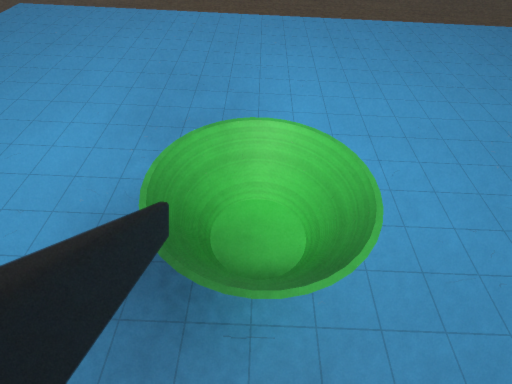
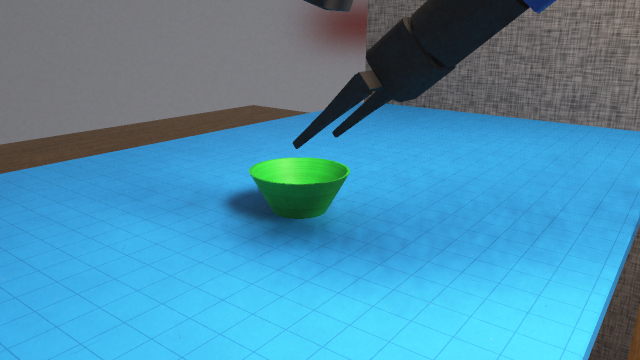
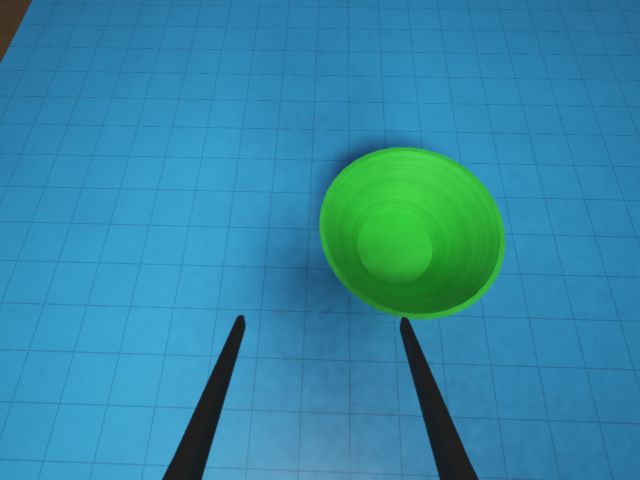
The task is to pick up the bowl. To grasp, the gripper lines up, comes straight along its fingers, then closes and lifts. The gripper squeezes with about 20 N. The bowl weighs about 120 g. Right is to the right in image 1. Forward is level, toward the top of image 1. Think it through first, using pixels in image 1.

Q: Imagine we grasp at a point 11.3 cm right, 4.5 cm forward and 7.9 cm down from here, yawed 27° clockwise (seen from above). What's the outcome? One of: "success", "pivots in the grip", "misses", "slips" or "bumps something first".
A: Open fingertips: [295, 219] and [418, 270]
Their height above the table: 3.3 cm
Way in: clear.
The fingers overlap it by 3.7 cm from their tips.
Width at the pads: 1.4 cm
Once gripped, the pads press on it about 25° from head-on.
Weight: about 120 g
Center of mass: [259, 216]
That's more twist than the pads can resist.
Answer: pivots in the grip
